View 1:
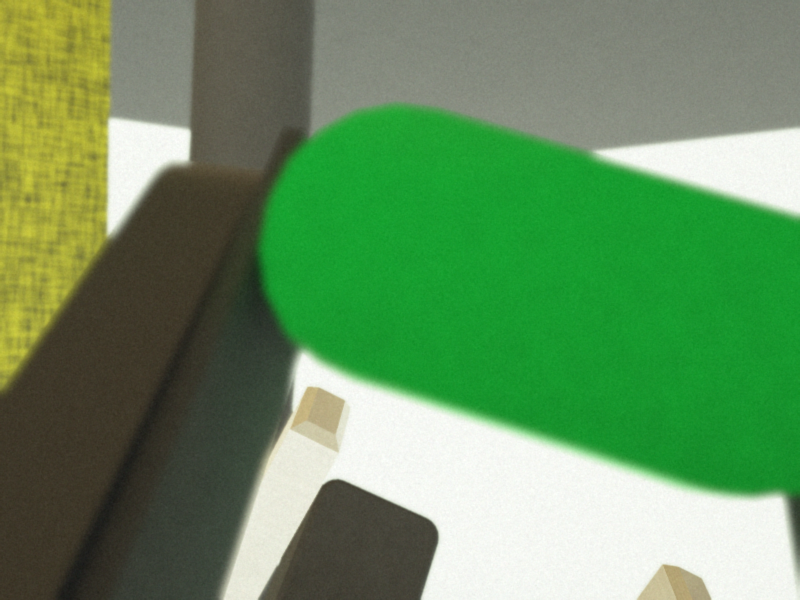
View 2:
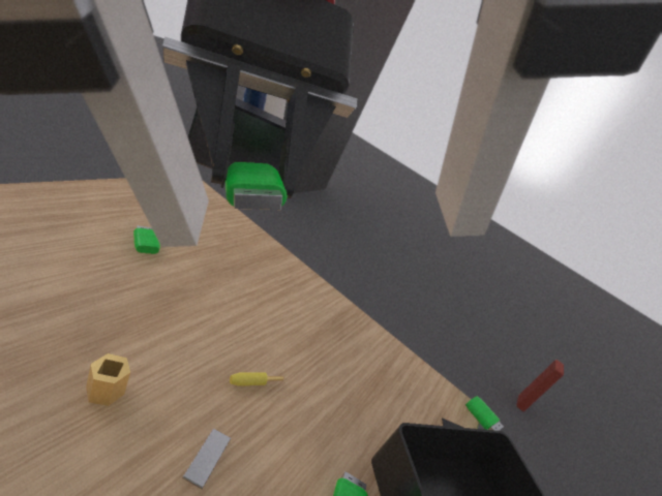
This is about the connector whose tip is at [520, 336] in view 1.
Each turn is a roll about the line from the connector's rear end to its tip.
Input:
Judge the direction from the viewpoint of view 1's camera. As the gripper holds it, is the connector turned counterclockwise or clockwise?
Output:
clockwise
